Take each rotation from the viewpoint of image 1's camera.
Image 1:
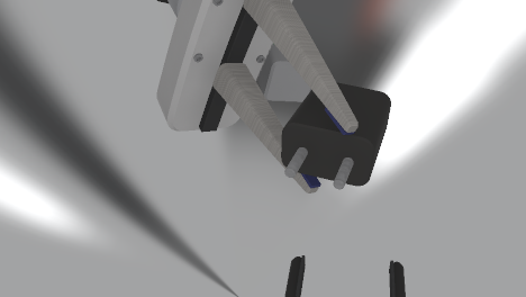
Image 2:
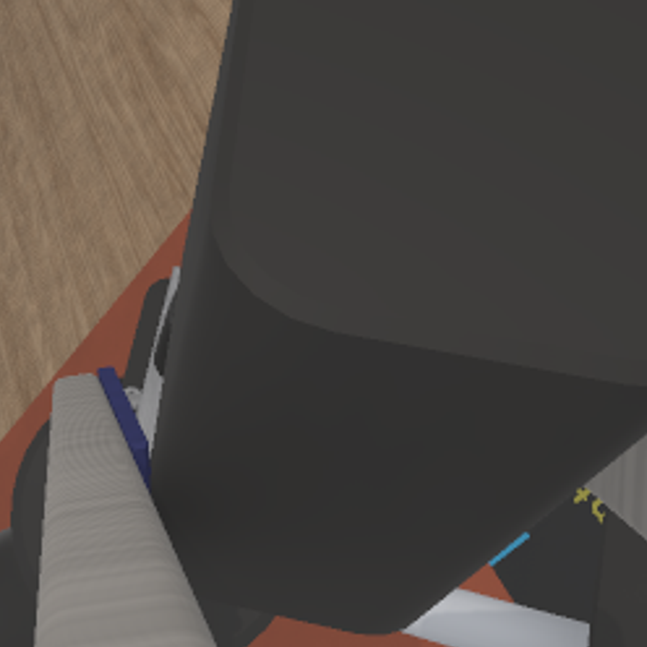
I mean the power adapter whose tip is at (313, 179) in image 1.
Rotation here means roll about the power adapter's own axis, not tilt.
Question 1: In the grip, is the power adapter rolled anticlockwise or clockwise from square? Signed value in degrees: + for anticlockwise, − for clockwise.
21.0

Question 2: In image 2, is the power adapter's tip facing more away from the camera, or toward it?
away
